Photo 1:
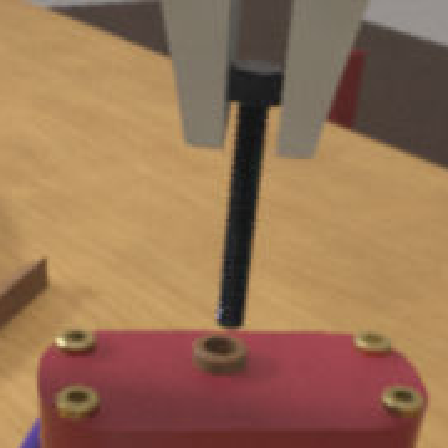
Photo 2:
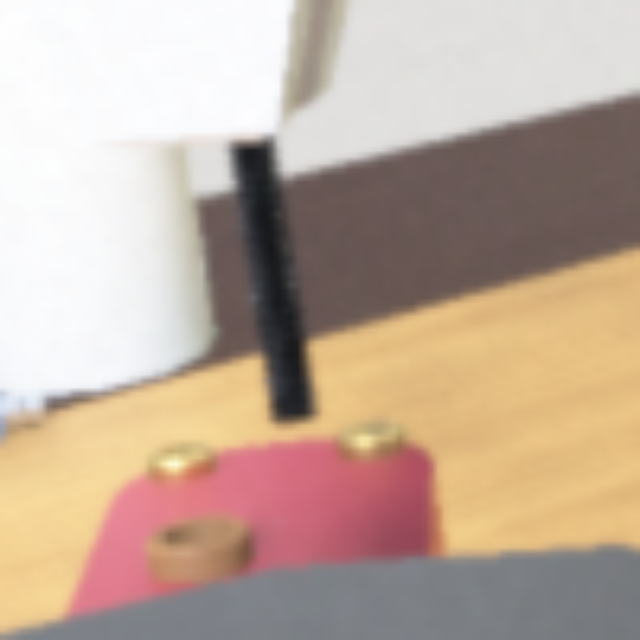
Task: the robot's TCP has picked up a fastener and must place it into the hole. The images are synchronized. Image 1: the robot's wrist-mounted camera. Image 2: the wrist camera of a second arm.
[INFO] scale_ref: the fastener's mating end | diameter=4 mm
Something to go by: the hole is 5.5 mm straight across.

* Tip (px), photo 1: [229, 323]
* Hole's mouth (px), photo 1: [221, 346]
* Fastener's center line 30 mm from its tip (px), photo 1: [256, 83]
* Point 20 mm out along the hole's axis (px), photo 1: [233, 213]
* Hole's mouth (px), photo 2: [197, 532]
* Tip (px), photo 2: [294, 418]
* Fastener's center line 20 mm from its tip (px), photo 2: [254, 164]
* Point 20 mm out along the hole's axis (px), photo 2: [160, 283]
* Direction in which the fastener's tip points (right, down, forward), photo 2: [0.13, 0.97, 0.22]
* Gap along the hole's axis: 8.4 mm
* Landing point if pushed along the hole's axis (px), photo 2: [309, 522]
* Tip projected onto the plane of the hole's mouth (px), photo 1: [224, 377]
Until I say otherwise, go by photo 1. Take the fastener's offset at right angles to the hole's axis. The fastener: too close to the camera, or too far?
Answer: Too close
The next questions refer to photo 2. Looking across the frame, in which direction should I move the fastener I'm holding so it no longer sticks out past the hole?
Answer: To the left.
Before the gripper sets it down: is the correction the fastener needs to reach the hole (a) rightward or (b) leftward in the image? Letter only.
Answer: b
